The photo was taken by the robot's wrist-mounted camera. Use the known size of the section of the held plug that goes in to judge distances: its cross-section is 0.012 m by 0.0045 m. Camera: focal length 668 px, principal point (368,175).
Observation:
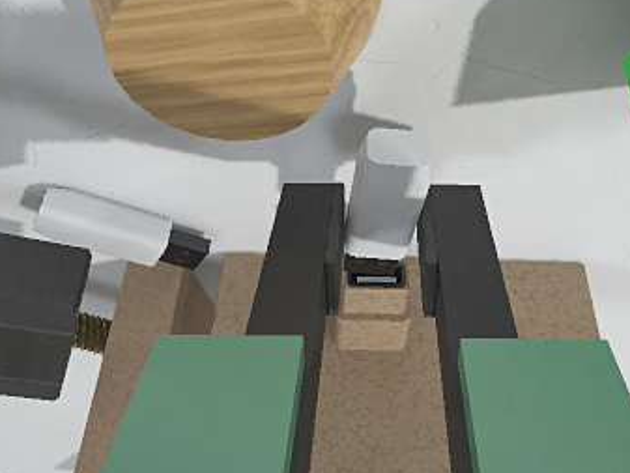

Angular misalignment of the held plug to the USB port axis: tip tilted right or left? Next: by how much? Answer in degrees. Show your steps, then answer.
Tip at (368,265)
30 mm back along its center line: (387,192)
If it were straight, that would be at (376,192)
The difference has a component of 11.3 px right
At about 4.95 px/mm, that's 11.3 / 4.95 = 2.3 mm
Its back end leans asin(2.3 / 30) = 4° that way, so its tip points left
So: 4° left
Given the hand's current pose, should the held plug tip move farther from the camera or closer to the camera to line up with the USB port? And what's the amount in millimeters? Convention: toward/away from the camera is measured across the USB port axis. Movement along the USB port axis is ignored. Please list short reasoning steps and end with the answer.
Tip at (368,265), USB port at (376,274)
Gap along the axis ≈ 4.5 mm
Pushed straight in, it lands at (367,275)
Its miss has a component of 1.7 px closer to the camera
Scale that way ≈ 3.64 px/mm
Offset = 1.7 / 3.64 = 0.5 mm
So: 0.5 mm farther
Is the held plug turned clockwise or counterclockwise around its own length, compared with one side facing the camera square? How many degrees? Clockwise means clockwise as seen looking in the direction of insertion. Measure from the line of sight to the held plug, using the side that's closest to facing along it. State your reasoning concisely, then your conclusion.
Across its tip, its midline runs from (343,264) to (393,267)
Square to the camera, that would run from (344,259) to (393,272)
So it's rolled about 12° counterclockwise
So: 12° counterclockwise
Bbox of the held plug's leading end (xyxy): [343, 255, 393, 276]
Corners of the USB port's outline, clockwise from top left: (351,265), (401,266), (402,283), (351,282)
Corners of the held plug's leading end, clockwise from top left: (343,255), (393,259), (393,276), (343,272)
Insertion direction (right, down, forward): [-0.05, 0.61, 0.79]
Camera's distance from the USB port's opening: 16.4 cm
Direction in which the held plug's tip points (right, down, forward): [-0.13, 0.60, 0.79]
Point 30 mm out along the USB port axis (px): (385,203)
